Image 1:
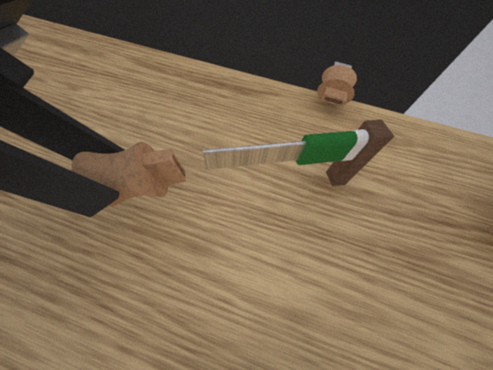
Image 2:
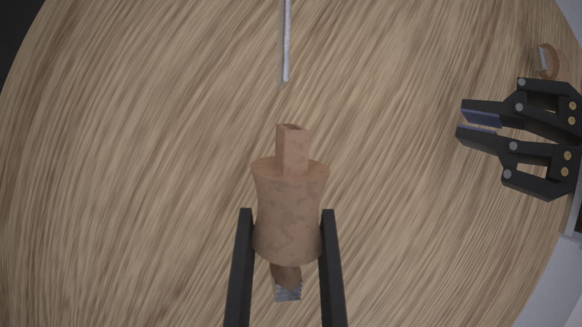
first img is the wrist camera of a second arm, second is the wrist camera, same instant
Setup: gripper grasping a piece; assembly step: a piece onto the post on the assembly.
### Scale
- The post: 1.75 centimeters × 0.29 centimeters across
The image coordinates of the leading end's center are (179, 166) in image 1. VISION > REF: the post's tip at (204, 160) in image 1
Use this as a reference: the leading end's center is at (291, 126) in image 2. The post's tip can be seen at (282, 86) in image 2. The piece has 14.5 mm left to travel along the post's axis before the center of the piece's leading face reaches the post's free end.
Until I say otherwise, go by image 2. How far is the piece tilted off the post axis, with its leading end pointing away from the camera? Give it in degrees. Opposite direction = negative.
-8
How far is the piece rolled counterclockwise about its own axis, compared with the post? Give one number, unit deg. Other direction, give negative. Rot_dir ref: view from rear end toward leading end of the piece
0
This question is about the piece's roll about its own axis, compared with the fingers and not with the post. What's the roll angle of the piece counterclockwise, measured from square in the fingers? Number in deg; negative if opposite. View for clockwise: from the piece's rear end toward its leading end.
-10
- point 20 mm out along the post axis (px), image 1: (169, 163)
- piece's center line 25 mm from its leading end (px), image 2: (288, 194)
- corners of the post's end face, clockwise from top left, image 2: (281, 81), (290, 81), (282, 90), (275, 89)
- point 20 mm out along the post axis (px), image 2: (280, 141)
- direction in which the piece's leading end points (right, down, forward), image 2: [0.04, -0.97, -0.23]
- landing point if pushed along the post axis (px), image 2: (292, 85)
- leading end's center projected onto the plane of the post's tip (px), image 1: (204, 163)
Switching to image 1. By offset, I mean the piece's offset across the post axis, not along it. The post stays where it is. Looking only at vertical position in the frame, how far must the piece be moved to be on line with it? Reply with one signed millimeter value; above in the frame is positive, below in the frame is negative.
+1.9 mm
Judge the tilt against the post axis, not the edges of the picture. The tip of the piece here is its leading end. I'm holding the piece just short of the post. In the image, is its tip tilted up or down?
Up
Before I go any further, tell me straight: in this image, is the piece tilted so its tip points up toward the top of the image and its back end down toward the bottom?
Yes
